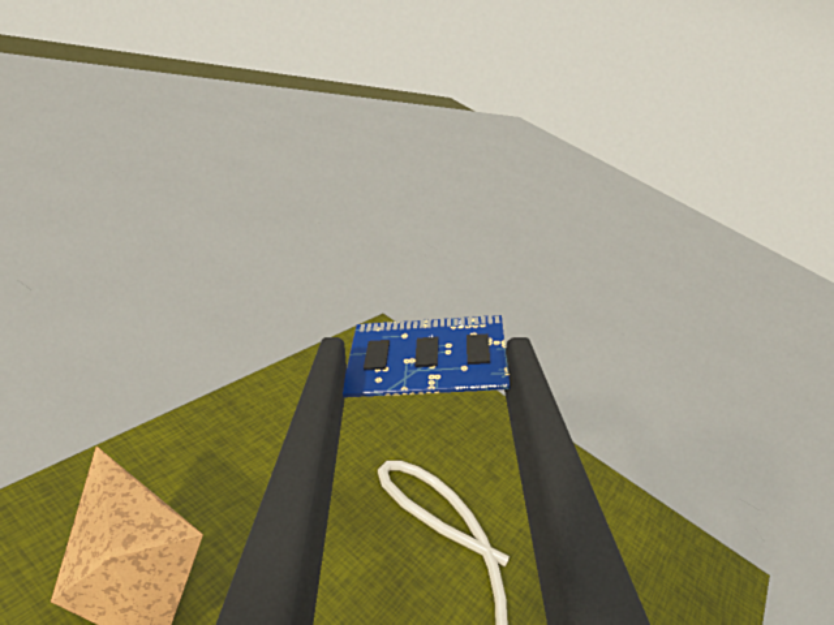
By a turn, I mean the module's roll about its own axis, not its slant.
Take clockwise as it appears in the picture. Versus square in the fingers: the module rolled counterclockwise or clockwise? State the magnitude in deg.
7 deg counterclockwise
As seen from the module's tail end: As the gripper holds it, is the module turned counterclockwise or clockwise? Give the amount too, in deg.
7 deg counterclockwise
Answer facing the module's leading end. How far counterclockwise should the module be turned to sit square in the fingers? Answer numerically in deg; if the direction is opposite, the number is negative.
7
